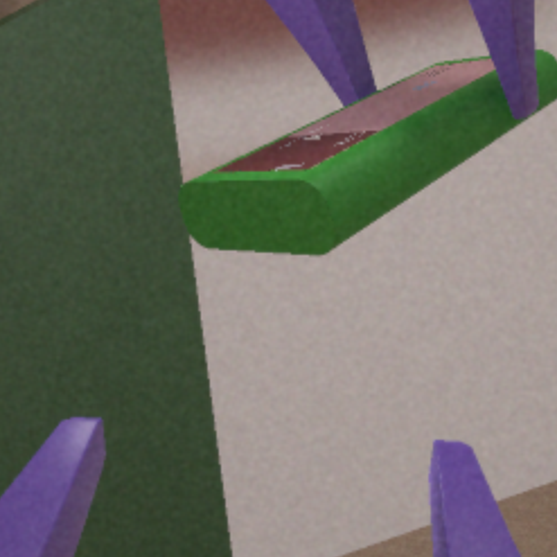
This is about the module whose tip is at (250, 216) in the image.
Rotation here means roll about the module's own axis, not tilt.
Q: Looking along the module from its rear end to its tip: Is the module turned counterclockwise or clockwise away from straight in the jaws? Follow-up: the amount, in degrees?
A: Counterclockwise, 5 deg
